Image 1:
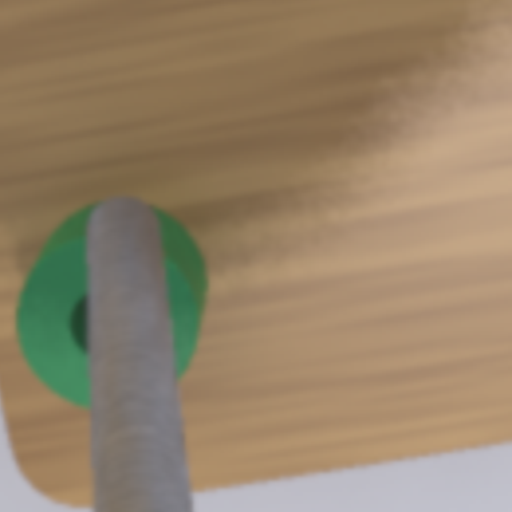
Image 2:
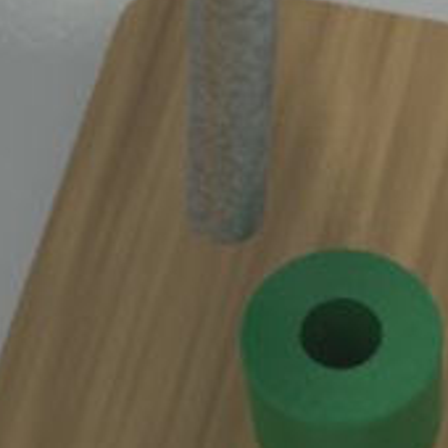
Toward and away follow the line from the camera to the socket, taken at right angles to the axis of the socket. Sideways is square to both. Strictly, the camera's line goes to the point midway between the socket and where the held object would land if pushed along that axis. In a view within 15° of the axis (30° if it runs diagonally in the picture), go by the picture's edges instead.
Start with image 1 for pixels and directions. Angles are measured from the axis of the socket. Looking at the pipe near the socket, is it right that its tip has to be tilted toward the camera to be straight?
No
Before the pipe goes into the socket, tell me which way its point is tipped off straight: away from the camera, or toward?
Toward
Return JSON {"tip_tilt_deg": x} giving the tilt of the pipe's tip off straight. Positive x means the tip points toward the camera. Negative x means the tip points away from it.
{"tip_tilt_deg": 2}
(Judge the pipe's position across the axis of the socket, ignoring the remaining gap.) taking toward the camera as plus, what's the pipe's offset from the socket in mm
+15.2 mm
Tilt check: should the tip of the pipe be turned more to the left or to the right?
right
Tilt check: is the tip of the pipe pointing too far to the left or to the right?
left
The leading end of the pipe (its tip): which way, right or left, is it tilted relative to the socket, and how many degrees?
Left, 8°
